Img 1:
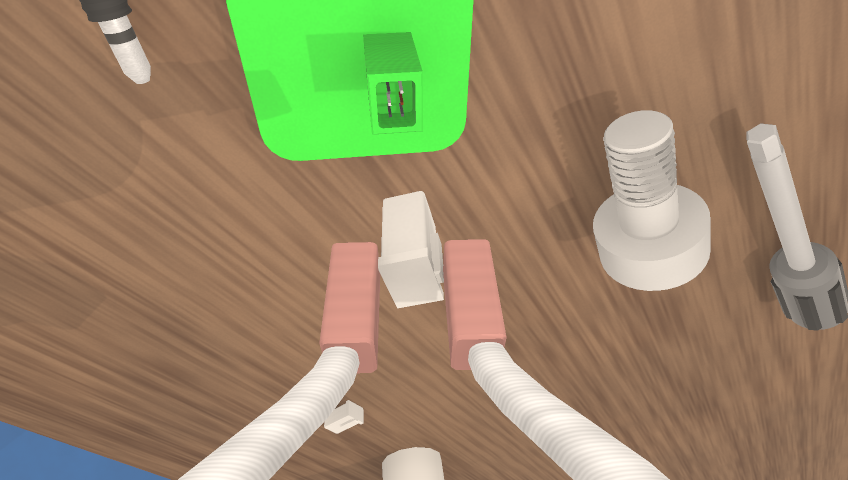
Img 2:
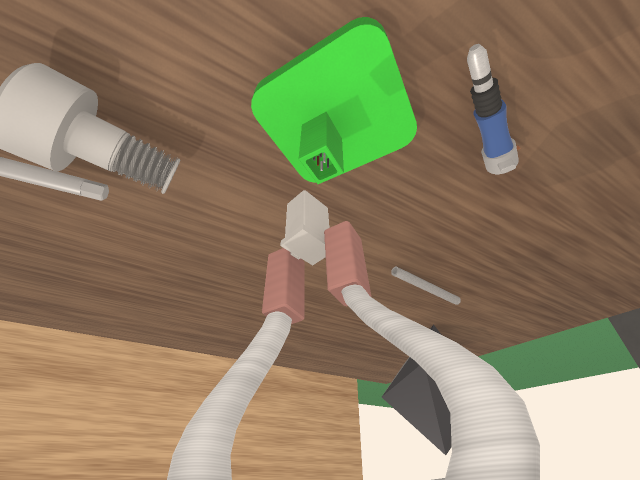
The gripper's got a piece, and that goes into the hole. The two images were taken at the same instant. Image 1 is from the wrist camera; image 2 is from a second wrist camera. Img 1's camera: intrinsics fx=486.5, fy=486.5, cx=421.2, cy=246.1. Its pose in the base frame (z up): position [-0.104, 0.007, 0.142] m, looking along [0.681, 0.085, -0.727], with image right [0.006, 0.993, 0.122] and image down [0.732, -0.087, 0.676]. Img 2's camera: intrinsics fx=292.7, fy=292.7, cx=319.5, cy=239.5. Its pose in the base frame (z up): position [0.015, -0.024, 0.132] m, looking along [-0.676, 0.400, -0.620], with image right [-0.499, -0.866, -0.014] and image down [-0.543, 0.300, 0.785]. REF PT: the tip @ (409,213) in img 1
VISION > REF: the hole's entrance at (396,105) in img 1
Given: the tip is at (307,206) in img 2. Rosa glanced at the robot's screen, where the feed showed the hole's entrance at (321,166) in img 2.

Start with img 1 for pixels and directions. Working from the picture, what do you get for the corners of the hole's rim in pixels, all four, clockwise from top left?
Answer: (375,82), (415,80), (415,126), (378,128)

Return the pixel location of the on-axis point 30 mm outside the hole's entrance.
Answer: (409,177)

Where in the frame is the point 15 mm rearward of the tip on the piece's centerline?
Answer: (411,269)

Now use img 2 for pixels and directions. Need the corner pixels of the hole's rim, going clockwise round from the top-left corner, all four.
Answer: (304,161), (324,151), (338,172), (319,180)

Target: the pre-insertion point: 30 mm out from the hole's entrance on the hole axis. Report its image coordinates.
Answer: (320,221)

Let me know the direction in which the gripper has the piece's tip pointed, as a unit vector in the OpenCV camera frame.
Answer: [-0.03, -0.72, 0.69]

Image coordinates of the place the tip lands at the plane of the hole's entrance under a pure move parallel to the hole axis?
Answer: (310,150)

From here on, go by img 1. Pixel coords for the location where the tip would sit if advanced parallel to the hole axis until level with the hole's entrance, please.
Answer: (397,137)

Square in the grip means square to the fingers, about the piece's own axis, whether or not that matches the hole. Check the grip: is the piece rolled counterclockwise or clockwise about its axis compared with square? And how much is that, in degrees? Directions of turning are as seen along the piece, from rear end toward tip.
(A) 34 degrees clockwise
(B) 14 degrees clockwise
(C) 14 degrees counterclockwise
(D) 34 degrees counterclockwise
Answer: C

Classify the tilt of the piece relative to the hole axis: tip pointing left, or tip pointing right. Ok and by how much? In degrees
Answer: Right, 5 degrees

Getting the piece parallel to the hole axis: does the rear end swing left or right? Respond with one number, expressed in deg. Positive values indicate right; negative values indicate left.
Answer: 5

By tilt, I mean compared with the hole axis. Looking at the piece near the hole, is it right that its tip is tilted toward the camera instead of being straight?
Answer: Yes

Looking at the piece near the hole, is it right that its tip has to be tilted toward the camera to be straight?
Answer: No

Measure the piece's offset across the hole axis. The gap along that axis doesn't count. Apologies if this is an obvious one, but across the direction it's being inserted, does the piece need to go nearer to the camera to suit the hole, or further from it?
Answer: nearer

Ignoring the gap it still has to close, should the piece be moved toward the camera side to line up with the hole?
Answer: Yes

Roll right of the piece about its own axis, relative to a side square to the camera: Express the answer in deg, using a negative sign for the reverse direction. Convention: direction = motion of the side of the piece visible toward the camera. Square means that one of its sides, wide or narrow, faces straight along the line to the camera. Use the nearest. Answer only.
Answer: -14

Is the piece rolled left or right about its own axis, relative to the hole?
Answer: Left

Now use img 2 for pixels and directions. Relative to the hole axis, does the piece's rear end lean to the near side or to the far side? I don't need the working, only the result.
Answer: Near side

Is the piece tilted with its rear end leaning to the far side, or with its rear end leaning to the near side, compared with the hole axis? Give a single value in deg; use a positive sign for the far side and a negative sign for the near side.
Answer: -6

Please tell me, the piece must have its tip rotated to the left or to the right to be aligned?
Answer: To the right.

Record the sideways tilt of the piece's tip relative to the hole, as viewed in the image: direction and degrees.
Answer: Left, 3°
